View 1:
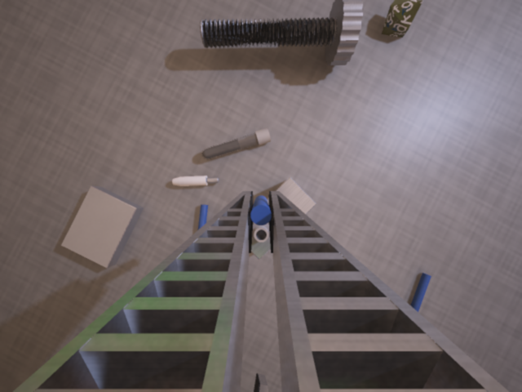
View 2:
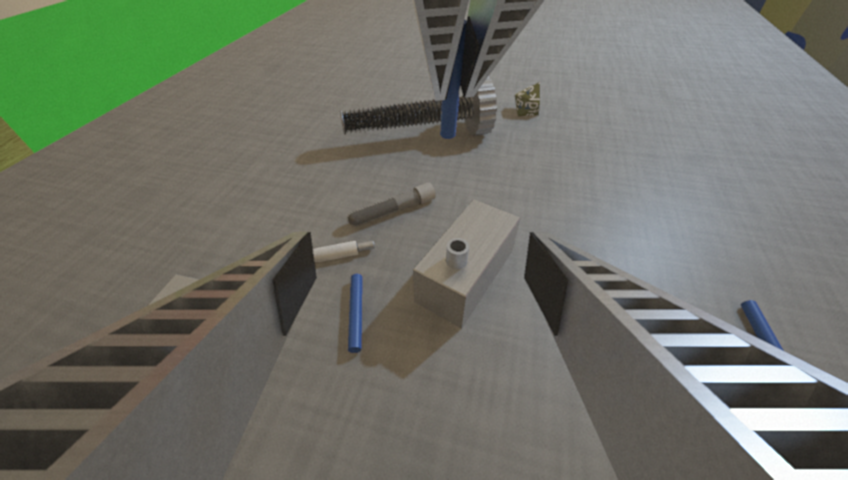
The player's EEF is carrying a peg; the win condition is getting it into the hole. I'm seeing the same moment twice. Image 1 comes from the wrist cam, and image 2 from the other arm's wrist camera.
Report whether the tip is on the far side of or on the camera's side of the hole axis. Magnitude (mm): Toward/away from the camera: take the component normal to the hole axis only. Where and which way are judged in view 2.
far side, 24.0 mm
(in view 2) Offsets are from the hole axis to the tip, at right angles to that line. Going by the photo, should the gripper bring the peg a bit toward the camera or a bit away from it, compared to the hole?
A bit toward the camera, 24.0 mm.
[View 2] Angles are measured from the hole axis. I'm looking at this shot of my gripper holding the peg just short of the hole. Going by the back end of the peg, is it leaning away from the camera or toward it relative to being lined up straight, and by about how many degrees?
Toward the camera, 4.7°
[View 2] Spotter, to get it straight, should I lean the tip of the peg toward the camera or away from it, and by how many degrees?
Toward the camera, 4.7°
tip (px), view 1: (260, 201)
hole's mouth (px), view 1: (261, 234)
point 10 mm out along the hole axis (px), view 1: (261, 237)
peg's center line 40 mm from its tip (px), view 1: (261, 212)
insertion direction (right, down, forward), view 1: [0.00, 0.02, 1.00]
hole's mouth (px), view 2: (457, 245)
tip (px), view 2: (447, 134)
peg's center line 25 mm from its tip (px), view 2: (452, 79)
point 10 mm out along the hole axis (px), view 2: (459, 231)
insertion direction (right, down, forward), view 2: [0.01, 0.69, 0.73]
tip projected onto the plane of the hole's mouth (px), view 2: (444, 211)
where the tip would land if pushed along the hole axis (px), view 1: (260, 201)
